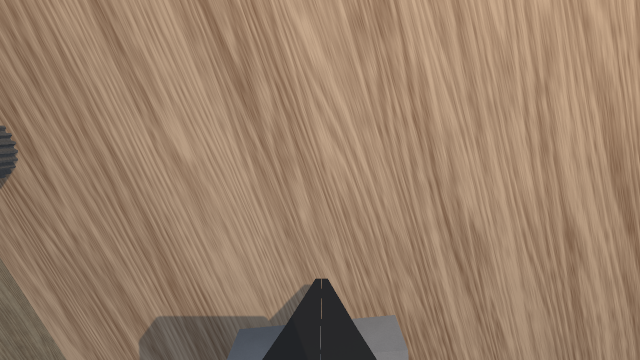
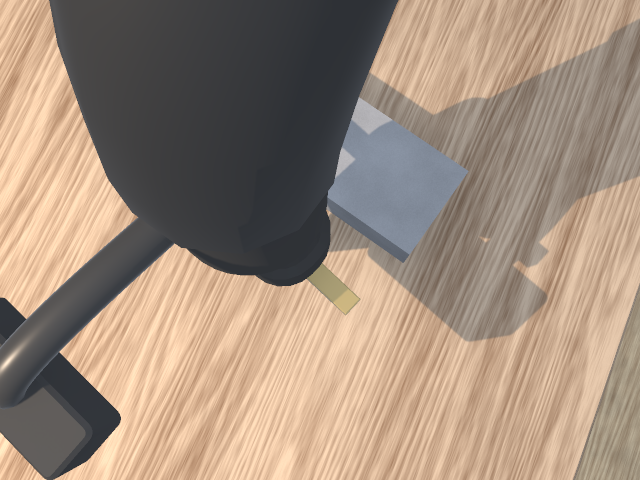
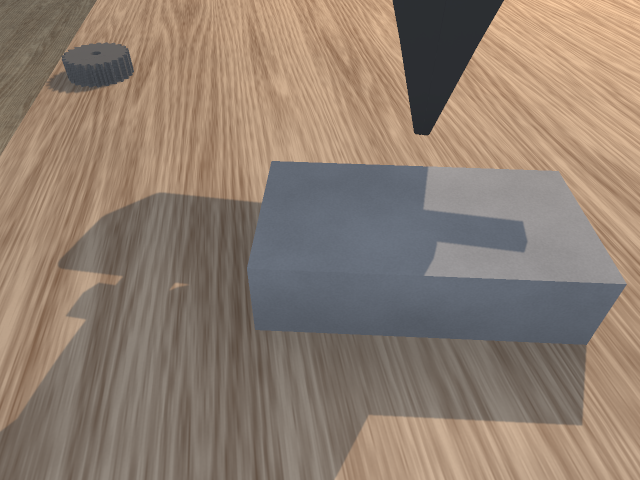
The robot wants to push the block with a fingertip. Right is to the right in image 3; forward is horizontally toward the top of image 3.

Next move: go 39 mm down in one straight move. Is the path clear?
No
